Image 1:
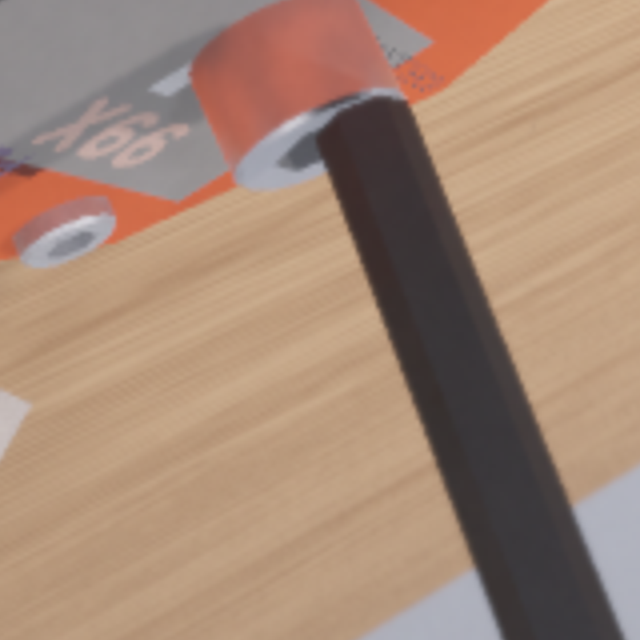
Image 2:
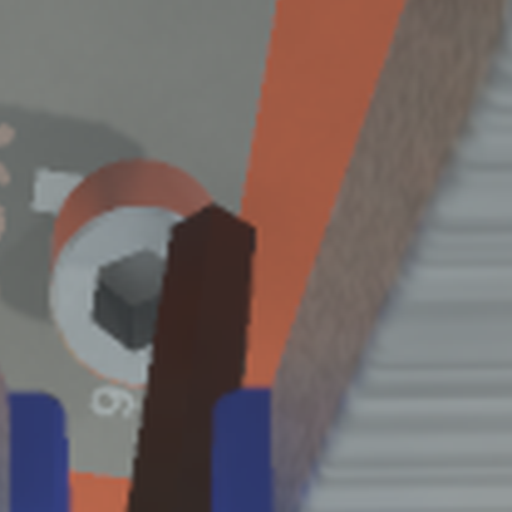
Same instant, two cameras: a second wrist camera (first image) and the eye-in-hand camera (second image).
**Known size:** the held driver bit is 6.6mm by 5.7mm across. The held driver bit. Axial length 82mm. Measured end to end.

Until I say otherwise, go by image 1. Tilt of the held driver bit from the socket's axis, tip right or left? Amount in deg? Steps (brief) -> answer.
Tip at (359, 114)
30 mm back along its center line: (527, 545)
If it were straight, that would be at (560, 524)
The difference has a component of 39.4 px left
At about 17.56 px/mm, that's 39.4 / 17.56 = 2.2 mm
Its tail end leans asin(2.2 / 30) = 4° that way, so its tip points right
So: 4° right

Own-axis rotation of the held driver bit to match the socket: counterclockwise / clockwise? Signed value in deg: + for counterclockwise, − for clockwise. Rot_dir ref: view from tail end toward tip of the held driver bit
-9

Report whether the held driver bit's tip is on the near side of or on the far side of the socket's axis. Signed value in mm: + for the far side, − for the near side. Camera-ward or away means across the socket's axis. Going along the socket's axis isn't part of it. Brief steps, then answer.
Image 1: tip at (359, 114), socket at (324, 143)
Image 2: tip at (213, 249), socket at (140, 300)
Let g be the gap along the axis, d the offset away from image 1's camera, and s the offset to the right in image 1
s ≈ 2.9 mm
In image 1 it looks -0.7 mm out along the axis: 0.94 g + 0.33 d = -0.7
In image 2 it looks -3.2 mm out along the axis: 0.39 g + 0.84 d + 0.39 s = -3.2
Solving: g = 1.3 mm, d = -5.7 mm
So: -5.7

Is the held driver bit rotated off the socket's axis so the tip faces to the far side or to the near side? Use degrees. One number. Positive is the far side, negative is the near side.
-1
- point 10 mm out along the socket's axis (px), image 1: (383, 266)
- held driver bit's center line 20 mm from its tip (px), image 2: (197, 374)
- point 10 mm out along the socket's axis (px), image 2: (141, 363)
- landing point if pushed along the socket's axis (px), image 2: (212, 241)
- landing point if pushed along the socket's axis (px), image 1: (352, 98)

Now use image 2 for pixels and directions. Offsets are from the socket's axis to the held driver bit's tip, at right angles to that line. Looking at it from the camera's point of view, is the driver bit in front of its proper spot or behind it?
front

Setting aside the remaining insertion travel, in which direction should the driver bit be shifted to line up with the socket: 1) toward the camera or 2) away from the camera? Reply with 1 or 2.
2
